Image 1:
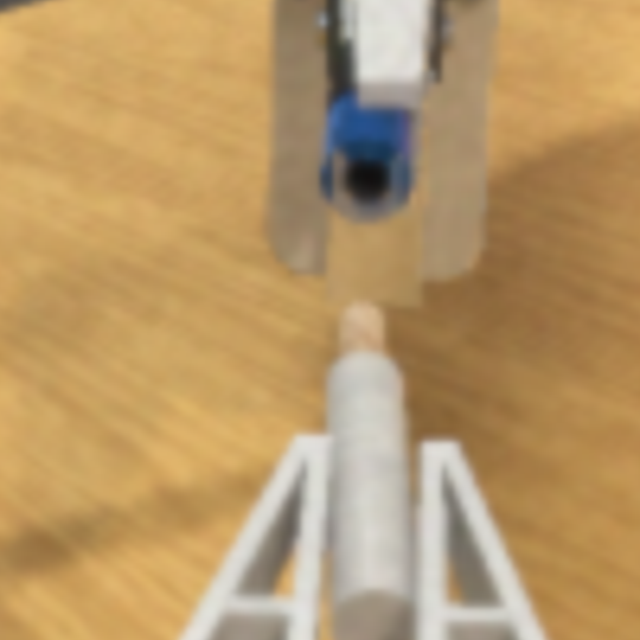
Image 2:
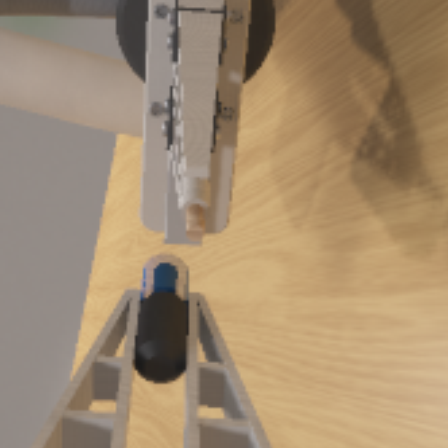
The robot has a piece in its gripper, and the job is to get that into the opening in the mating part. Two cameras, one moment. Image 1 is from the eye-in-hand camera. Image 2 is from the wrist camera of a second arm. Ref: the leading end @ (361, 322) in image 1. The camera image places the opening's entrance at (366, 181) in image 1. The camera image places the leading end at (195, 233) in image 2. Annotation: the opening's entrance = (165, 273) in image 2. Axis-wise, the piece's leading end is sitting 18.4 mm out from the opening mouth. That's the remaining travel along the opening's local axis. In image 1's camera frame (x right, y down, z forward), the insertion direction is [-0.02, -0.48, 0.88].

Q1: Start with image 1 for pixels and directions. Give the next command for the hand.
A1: Swing the piece's back end 2.1 deg left, pivoting on its leading end. Shift the piece 5.7 mm towards the camera. Then slide it straight in.
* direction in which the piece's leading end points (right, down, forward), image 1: [-0.06, -0.48, 0.88]
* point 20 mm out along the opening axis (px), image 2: (168, 228)
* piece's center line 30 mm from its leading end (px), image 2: (195, 182)
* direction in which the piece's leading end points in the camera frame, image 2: [-0.01, 0.45, -0.90]
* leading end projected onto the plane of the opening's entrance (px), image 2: (195, 275)
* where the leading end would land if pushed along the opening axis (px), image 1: (364, 236)
